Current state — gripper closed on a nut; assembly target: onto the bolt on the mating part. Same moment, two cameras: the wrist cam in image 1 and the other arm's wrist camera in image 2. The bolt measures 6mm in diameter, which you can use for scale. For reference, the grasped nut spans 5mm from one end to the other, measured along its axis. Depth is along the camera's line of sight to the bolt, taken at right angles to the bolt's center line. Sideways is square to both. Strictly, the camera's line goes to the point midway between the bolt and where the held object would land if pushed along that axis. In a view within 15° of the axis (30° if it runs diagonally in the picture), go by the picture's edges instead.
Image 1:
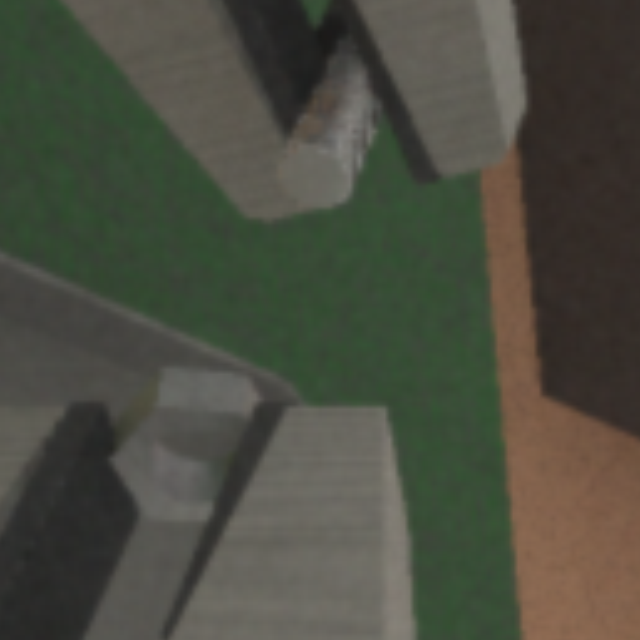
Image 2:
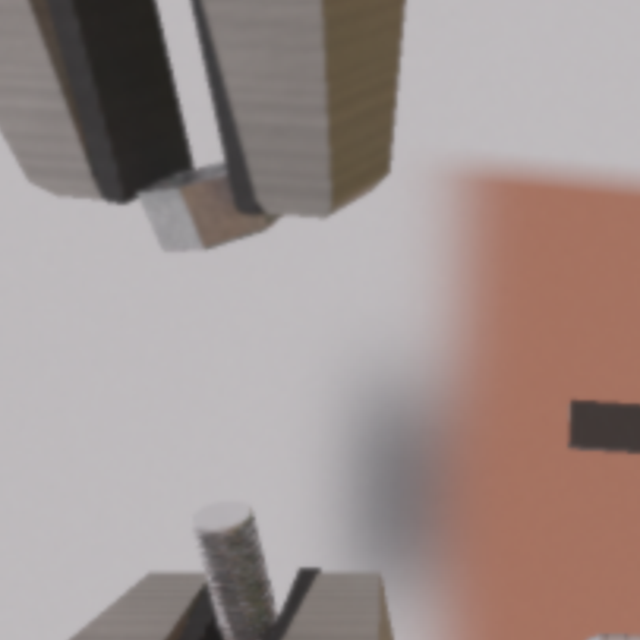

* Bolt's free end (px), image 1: [314, 178]
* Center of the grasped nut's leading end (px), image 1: [199, 424]
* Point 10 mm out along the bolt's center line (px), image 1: [285, 243]
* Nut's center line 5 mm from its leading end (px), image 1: [195, 465]
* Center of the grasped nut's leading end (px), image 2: [226, 233]
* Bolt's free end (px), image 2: [221, 514]
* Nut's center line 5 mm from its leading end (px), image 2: [202, 175]
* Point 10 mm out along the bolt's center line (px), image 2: [197, 419]
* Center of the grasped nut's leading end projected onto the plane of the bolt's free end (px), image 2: [284, 492]
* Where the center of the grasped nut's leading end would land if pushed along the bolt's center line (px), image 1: [282, 238]
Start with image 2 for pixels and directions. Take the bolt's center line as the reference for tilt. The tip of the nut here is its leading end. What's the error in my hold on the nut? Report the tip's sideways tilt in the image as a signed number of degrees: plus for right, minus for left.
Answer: 10°
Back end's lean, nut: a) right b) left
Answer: b
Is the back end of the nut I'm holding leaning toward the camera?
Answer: No.
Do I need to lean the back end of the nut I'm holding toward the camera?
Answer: Yes.
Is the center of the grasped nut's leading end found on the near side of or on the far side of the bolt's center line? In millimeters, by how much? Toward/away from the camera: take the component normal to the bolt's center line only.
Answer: Far side, 2 mm
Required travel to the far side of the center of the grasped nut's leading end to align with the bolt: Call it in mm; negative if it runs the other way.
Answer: -2
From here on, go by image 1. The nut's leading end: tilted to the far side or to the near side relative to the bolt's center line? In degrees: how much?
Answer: Far side, 6 deg
